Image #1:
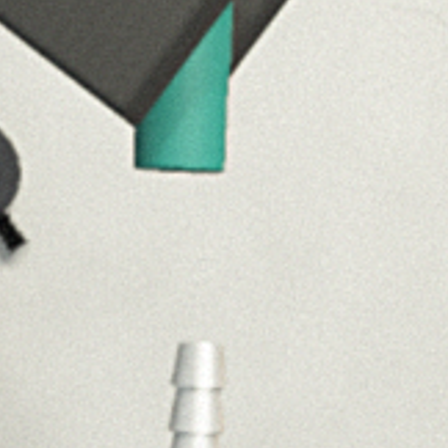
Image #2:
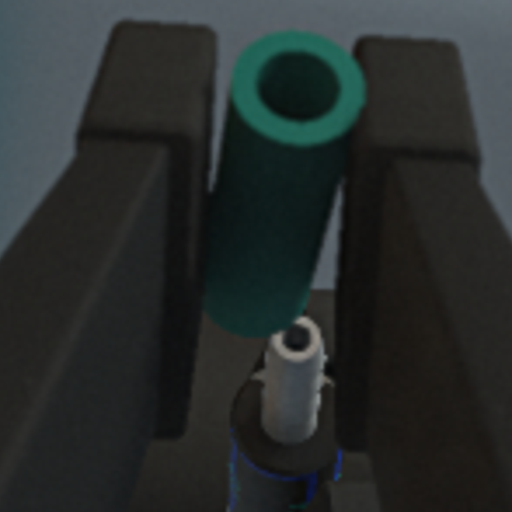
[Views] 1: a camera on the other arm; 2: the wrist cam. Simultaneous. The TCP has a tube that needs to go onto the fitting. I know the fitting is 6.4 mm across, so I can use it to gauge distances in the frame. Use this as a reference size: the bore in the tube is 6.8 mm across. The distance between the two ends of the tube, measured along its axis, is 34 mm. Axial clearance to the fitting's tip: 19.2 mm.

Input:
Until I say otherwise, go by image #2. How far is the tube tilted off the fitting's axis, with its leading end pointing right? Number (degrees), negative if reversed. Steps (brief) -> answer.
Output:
Leading end at [252, 287]
30 mm back along its center line: [291, 115]
If it were straight, that would be at [261, 111]
The difference has a component of 30.5 px right
At about 12.55 px/mm, that's 30.5 / 12.55 = 2.4 mm
Its back end leans asin(2.4 / 30) = 5° that way, so its leading end points left
Final answer: -5
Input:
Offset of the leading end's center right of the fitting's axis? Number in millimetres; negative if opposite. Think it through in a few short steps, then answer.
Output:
Leading end at [252, 287], fitting at [296, 338]
Gap along the axis ≈ 19.2 mm
Pushed straight on, it lands at [248, 375]
Its miss has a component of 45.3 px left
Scale that way ≈ 9.78 px/mm
Offset = 45.3 / 9.78 = 4.6 mm
Final answer: -4.6
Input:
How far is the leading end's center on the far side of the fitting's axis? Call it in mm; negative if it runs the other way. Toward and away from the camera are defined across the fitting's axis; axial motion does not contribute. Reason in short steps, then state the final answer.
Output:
Image #2: leading end at [252, 287], fitting at [296, 338]
Image #1: leading end at [178, 171], fitting at [201, 343]
Let g be the gap along the axis, d the offset away from image #2's camera, and s the offset to the right in image #2
s ≈ -4.6 mm
In image #2 it looks 4.2 mm out along the axis: 0.43 g + 0.9 d + 0.03 s = 4.2
In image #1 it looks 19.2 mm out along the axis: 1.0 g = 19.2
Solving: g = 19.2 mm, d = -4.4 mm
Final answer: -4.4
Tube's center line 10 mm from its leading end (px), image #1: [182, 80]
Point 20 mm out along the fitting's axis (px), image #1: [211, 160]
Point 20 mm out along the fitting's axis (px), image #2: [305, 243]
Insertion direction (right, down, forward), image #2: [-0.04, 0.63, 0.78]
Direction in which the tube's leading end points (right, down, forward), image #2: [-0.12, 0.62, 0.77]
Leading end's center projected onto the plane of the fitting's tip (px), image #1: [169, 341]
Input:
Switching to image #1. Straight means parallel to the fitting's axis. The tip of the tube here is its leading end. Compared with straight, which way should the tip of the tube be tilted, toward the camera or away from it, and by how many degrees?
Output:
Toward the camera, 5°
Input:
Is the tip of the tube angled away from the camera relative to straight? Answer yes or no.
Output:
yes
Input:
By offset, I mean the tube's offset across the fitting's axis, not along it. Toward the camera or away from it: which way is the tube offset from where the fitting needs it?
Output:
Away
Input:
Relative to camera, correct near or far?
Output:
Near
